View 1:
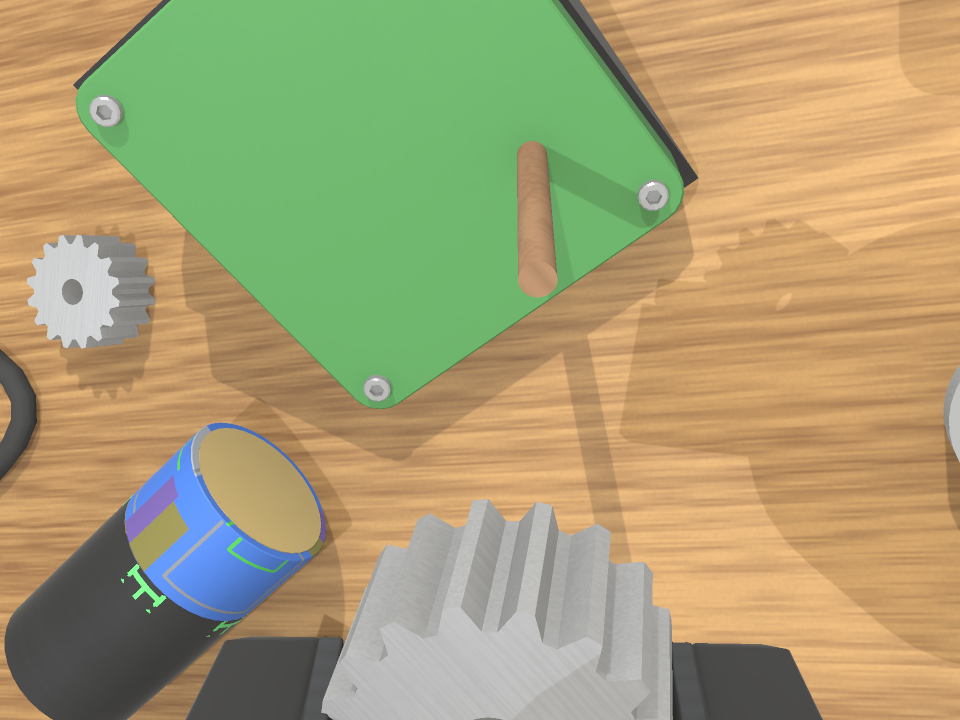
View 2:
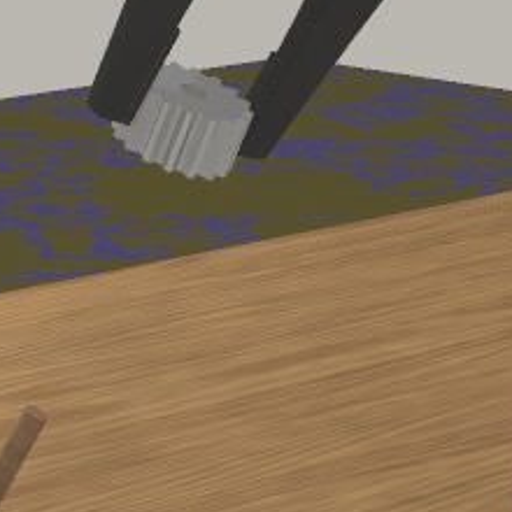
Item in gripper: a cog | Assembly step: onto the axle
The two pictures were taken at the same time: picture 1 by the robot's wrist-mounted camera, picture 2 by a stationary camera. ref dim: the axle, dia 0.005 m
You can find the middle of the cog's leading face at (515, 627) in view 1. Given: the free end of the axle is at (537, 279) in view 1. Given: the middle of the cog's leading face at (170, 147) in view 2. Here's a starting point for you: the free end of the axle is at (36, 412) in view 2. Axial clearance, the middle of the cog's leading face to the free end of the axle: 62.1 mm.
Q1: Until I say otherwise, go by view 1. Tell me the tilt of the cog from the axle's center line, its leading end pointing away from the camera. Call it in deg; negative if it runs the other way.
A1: 3

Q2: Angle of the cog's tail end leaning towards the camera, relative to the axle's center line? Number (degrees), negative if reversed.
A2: 3

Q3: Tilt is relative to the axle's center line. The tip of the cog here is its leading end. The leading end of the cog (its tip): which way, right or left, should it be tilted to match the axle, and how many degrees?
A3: Left, 7°

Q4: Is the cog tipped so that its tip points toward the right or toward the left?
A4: Its tip points toward the right.
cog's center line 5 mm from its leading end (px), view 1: (506, 673)
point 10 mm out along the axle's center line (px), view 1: (539, 315)
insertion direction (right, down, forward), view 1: [0.03, -0.50, 0.87]
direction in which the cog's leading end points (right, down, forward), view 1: [0.15, -0.45, 0.88]
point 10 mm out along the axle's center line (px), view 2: (59, 372)
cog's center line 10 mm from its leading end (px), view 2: (189, 100)
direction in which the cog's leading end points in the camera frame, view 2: [-0.35, 0.79, 0.51]
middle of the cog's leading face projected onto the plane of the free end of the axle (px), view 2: (24, 410)
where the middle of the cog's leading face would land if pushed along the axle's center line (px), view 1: (514, 280)
